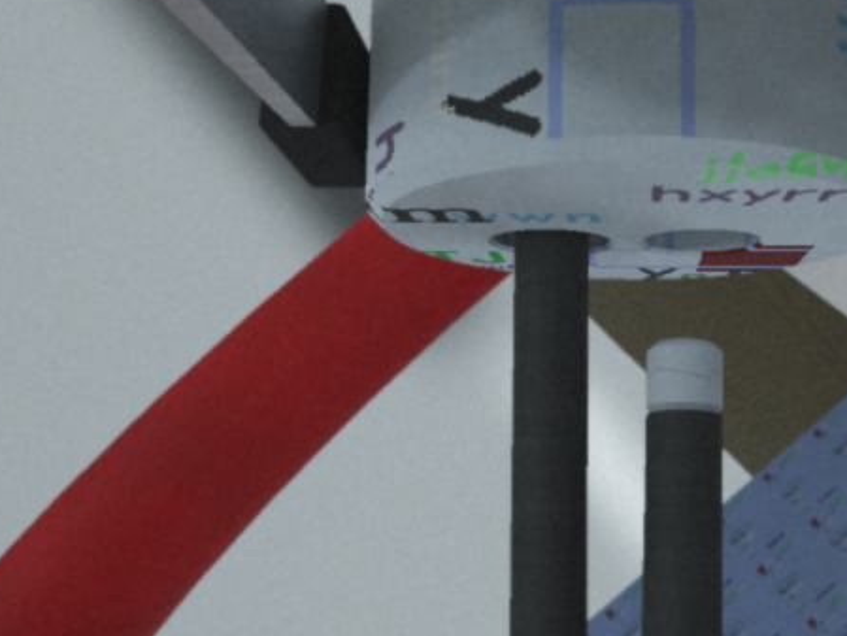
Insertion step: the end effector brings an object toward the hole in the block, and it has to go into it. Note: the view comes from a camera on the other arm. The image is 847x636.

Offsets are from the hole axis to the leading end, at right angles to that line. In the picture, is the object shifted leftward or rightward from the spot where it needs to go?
It's shifted leftward.

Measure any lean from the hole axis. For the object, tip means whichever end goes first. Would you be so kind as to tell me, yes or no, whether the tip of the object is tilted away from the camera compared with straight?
Yes

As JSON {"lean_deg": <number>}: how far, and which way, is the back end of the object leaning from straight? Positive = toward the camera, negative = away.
{"lean_deg": 8.3}
